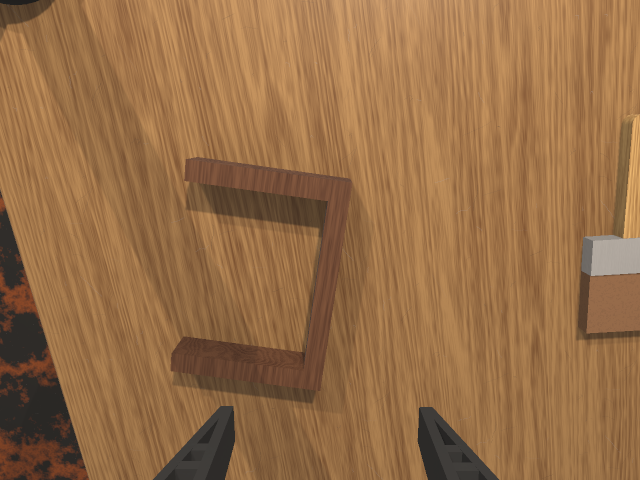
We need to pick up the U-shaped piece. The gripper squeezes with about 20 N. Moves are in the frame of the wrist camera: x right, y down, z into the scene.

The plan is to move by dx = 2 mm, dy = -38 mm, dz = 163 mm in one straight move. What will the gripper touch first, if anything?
Nothing

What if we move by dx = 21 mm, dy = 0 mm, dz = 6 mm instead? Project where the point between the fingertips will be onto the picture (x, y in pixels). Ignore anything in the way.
[379, 418]

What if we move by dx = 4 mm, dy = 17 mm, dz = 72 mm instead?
[331, 402]

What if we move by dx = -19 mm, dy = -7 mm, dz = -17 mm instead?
[271, 422]

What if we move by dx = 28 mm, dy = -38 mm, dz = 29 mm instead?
[388, 310]

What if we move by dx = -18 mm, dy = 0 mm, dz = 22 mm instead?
[284, 403]

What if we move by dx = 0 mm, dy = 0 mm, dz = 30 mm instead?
[325, 396]

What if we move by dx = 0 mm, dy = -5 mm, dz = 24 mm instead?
[325, 389]
